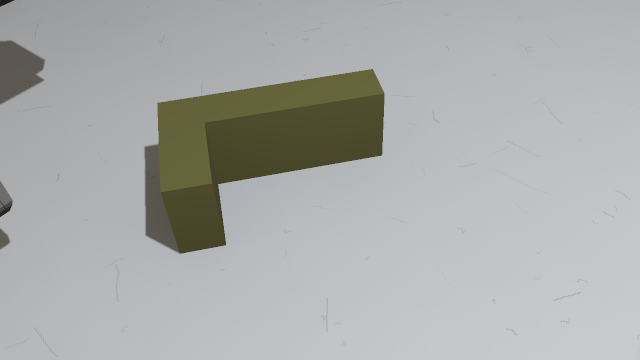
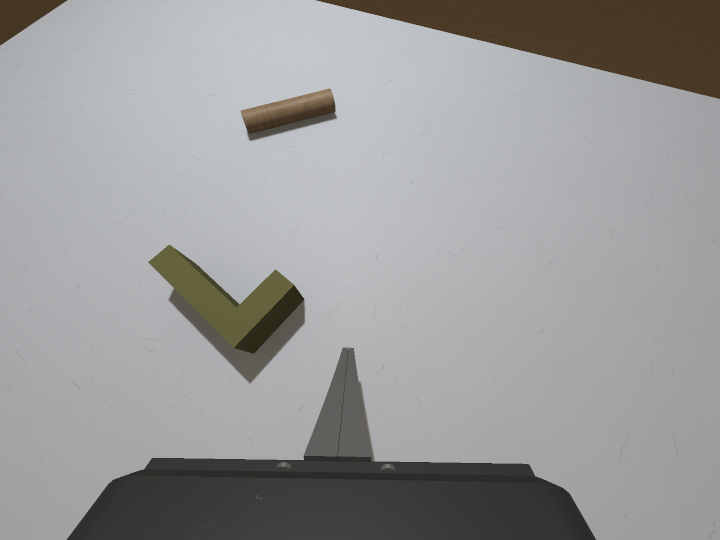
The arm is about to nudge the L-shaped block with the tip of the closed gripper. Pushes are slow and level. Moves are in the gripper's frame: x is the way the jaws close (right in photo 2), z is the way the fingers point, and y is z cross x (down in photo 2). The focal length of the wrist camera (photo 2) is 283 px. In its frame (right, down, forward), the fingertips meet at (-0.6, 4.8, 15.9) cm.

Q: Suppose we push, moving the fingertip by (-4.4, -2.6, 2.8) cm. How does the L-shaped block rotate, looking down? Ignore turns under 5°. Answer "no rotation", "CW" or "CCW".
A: CCW
